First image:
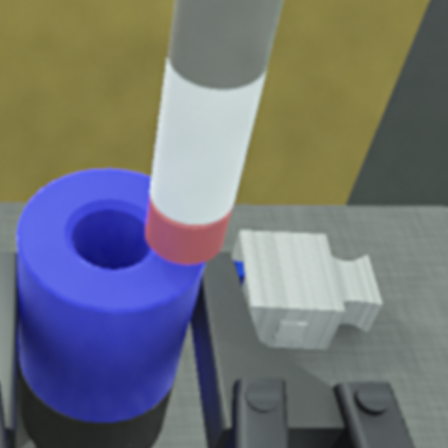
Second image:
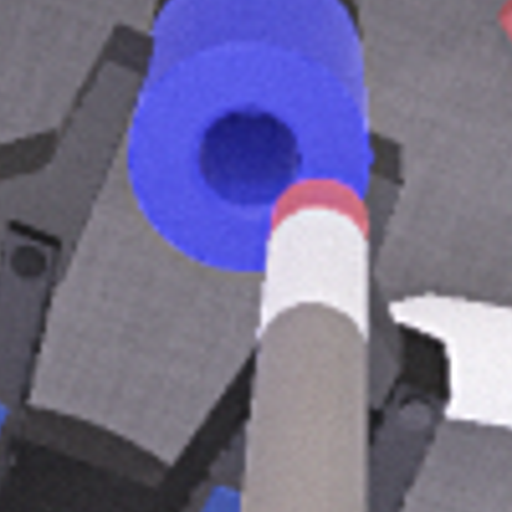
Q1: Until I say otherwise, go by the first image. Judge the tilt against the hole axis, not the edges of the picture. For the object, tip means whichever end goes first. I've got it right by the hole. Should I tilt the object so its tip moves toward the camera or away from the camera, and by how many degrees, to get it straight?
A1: Tip toward the camera, 1.7°

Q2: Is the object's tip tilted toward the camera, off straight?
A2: No.

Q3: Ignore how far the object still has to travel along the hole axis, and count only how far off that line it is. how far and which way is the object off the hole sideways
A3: 10.4 mm right
